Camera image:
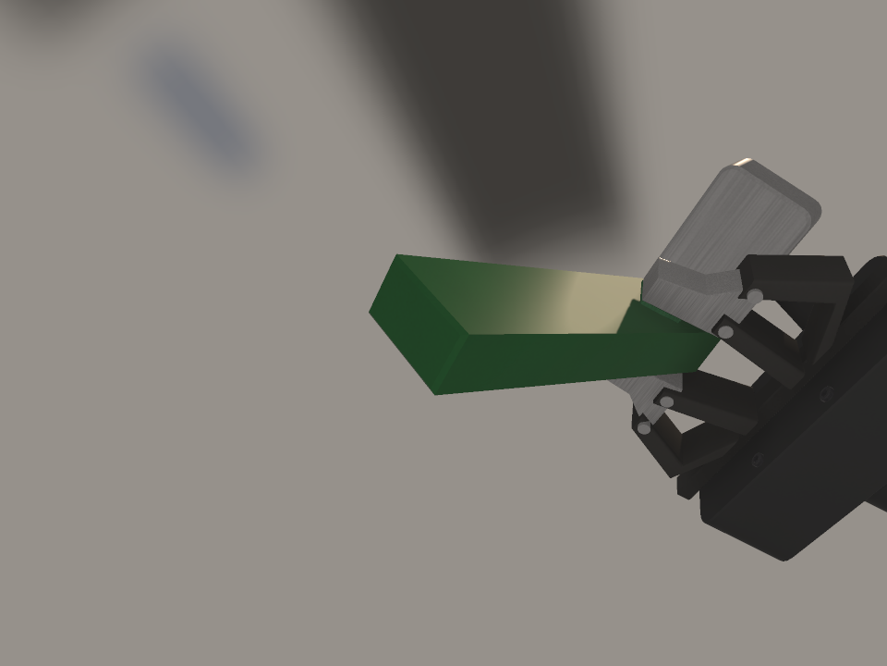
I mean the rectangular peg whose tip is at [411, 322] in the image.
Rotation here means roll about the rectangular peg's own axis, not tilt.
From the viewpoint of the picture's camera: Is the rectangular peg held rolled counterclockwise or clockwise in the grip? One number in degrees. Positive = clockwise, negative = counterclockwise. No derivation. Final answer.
-5

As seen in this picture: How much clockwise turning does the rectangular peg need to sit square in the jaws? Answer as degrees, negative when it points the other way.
5

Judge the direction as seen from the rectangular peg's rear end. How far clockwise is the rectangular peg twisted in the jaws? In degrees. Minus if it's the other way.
5
